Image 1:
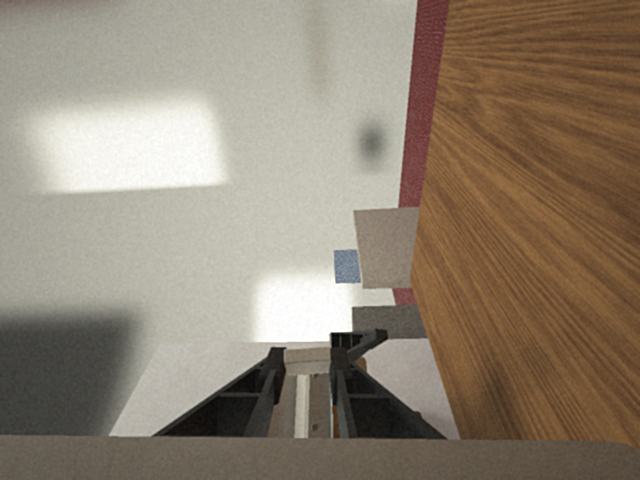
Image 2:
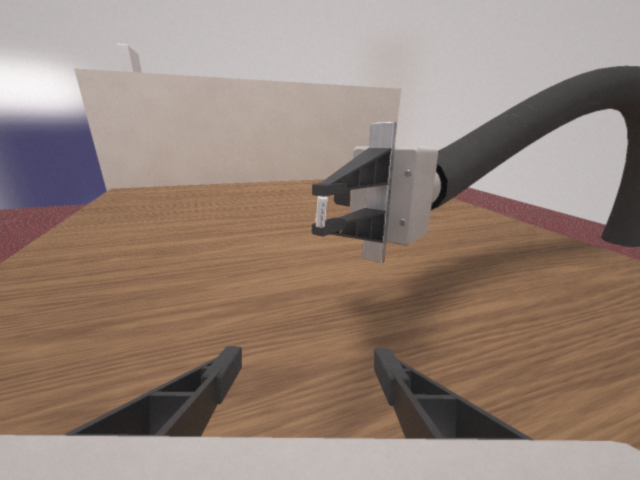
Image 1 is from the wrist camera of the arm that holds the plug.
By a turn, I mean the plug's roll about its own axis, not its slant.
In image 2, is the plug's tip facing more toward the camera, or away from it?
Toward
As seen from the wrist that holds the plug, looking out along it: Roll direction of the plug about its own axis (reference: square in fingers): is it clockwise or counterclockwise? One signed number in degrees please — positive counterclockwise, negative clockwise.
5
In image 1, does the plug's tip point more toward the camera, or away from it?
Away
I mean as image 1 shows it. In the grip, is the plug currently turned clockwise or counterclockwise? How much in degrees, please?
Counterclockwise, 5°
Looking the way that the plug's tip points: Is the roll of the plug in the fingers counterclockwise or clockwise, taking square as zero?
Counterclockwise
